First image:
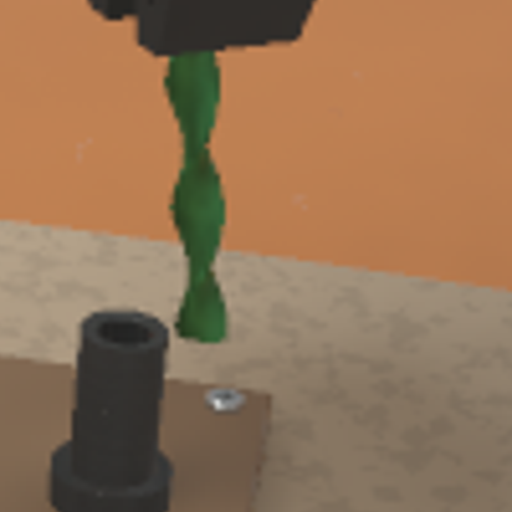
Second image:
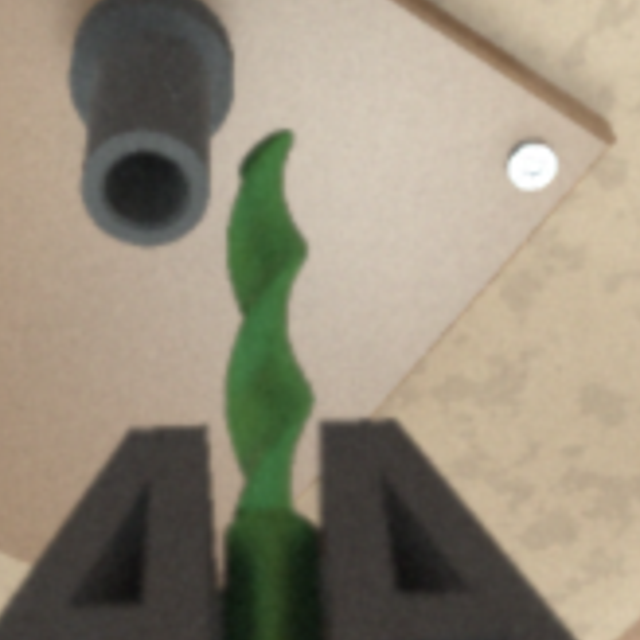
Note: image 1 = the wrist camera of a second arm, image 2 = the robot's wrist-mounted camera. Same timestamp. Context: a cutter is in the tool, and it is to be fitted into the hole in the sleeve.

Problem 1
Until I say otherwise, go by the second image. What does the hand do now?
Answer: Tilt the cutter's back end 8° closer to the camera, pivoting on its leading end. Move the cutter 8.8 mm left and 4.8 mm farther from the camera. Then push it straight in.
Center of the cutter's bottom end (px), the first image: [202, 336]
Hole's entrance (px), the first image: [124, 329]
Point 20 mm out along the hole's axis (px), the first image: [139, 161]
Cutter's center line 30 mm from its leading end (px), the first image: [192, 78]
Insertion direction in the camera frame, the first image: [-0.03, 0.82, 0.57]
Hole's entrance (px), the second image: [145, 190]
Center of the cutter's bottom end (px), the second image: [266, 155]
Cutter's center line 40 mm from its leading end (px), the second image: [272, 596]
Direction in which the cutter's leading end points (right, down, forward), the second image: [-0.01, -0.77, 0.63]
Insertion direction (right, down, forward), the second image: [-0.03, -0.68, 0.73]
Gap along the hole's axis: 3.1 mm
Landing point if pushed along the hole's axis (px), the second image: [265, 134]
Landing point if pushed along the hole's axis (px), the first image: [199, 361]
